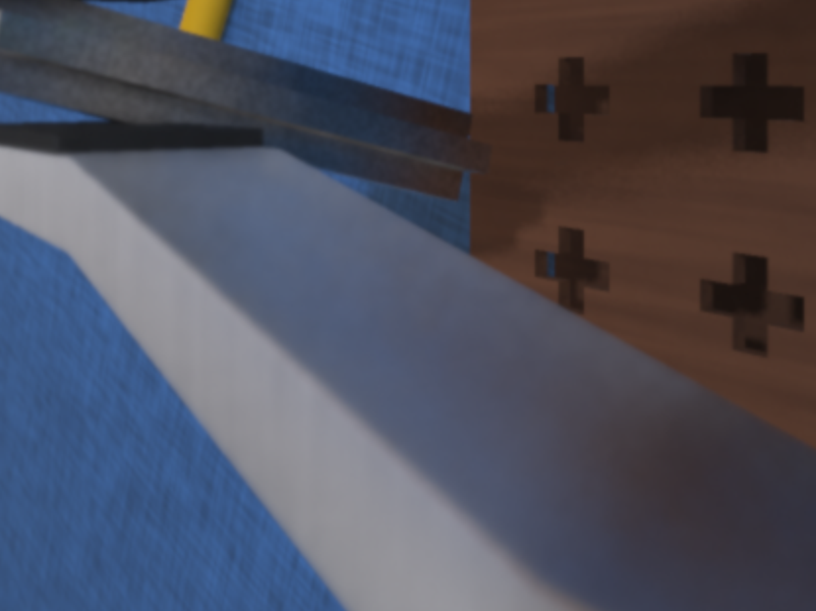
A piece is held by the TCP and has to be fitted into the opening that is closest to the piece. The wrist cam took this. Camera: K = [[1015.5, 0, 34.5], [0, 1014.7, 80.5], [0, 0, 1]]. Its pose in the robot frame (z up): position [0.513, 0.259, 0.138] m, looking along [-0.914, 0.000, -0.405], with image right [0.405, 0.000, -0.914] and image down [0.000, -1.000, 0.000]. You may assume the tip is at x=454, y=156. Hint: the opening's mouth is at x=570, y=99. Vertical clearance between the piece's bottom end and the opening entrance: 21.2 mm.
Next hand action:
Swing the piece's back end 12.8° down in the image, pivoting on its tip. Move the piece 6.9 mm up in the image. Then push it straight in.
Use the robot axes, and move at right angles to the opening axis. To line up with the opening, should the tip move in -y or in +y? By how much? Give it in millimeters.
+y, 6.8 mm
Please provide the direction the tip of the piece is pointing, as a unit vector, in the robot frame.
[0.00, -0.22, -0.98]
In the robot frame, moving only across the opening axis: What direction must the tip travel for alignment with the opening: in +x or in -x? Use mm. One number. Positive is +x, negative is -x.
-0.7
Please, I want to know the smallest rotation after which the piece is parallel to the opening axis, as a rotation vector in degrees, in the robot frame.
[13, 0, 0]
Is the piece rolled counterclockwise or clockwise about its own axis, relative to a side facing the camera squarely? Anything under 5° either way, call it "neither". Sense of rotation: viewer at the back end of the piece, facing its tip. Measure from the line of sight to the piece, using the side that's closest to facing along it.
counterclockwise
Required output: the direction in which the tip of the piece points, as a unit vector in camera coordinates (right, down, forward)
[0.89, 0.22, 0.39]
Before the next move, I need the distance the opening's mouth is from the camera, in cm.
15.1 cm
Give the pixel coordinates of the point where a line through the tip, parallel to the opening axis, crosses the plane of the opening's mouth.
x=575, y=151
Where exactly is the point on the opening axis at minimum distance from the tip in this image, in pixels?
x=450, y=100
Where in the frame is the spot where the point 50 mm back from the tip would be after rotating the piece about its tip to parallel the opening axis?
x=90, y=171
